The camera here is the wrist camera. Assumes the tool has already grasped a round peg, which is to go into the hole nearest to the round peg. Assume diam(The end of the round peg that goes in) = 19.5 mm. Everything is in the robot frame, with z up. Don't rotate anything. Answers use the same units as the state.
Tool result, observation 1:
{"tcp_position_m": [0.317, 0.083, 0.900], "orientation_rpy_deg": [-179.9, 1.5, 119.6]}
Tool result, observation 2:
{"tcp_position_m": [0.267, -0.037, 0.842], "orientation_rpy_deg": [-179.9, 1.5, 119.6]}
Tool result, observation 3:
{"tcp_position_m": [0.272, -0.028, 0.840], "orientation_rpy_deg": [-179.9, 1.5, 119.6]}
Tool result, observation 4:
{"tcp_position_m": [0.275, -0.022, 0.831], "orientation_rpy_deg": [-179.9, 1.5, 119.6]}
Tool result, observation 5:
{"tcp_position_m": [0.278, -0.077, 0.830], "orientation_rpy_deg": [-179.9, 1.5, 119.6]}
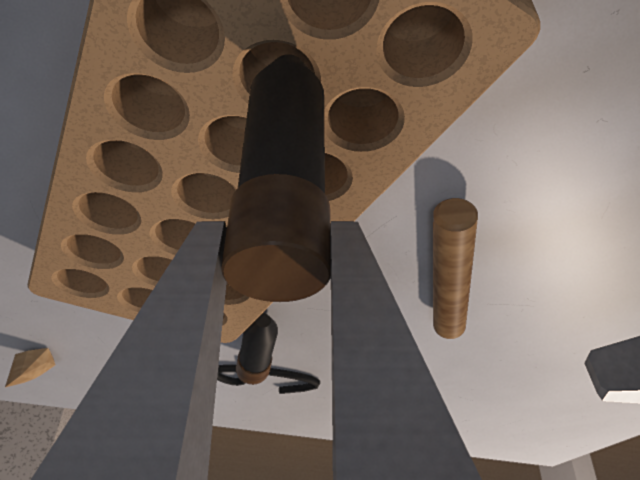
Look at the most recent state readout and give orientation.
[-179.9, 1.5, 119.6]
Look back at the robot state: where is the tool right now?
[0.278, -0.077, 0.830]
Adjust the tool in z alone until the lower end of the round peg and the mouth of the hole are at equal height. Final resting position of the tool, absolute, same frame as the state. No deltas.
[0.278, -0.077, 0.830]
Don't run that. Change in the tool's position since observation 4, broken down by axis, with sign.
[0.003, -0.055, -0.001]
